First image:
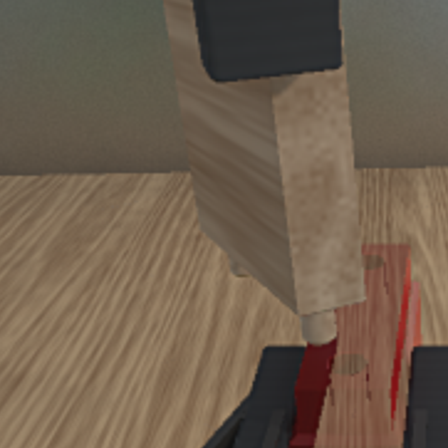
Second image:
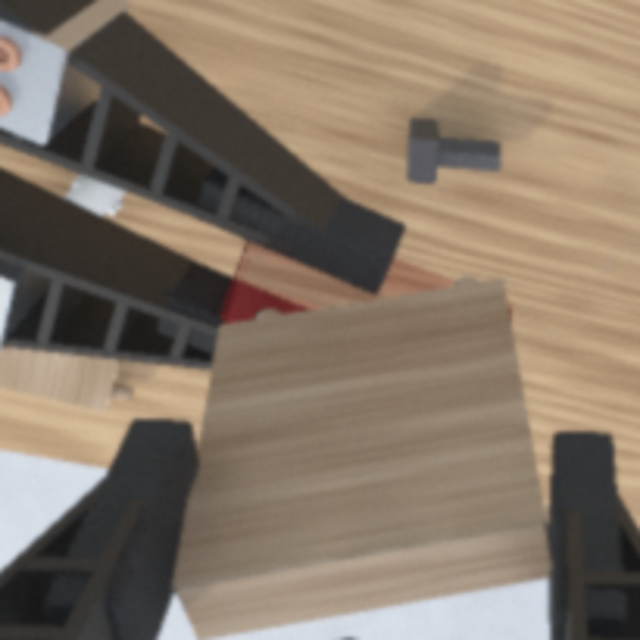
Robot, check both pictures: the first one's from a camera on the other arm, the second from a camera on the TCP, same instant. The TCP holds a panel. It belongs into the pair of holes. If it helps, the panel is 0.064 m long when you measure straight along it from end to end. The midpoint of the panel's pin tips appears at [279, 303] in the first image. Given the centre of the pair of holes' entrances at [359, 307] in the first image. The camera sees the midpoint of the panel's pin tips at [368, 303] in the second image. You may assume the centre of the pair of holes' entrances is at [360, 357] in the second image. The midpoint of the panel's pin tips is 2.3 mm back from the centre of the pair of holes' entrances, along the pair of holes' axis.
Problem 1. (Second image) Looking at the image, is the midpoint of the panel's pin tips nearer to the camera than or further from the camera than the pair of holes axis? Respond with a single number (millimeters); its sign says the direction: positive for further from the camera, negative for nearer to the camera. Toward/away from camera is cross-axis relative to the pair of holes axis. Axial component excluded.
-12.7
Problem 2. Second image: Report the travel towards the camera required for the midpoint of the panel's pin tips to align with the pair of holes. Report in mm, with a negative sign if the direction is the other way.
-12.7
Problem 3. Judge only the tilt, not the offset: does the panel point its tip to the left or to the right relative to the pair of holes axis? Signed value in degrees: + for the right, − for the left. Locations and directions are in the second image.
-7
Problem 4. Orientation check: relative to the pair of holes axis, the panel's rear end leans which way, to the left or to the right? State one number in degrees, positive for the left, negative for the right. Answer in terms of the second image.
-7
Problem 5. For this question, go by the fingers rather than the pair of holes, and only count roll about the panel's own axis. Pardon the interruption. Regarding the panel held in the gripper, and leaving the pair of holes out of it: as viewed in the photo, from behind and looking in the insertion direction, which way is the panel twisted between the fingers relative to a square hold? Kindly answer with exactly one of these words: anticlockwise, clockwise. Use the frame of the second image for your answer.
anticlockwise
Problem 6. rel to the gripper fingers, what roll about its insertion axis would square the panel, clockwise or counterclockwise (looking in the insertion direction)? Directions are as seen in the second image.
clockwise
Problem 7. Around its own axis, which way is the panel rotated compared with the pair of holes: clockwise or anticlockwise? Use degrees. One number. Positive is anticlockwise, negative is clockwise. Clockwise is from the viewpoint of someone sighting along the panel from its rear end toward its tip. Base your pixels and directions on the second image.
32
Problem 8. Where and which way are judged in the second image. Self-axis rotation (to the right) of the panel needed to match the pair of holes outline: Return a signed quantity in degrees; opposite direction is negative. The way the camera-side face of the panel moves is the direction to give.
32
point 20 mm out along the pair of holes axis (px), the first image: [350, 195]
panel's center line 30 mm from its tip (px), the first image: [255, 116]
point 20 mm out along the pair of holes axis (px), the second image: [344, 427]
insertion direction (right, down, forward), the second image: [-0.01, -0.58, 0.81]
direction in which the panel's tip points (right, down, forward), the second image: [-0.13, -0.59, 0.79]
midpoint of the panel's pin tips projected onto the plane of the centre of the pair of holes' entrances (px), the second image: [370, 296]
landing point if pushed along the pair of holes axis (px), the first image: [281, 315]
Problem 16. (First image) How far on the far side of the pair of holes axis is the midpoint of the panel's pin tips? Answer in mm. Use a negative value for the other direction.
-0.2
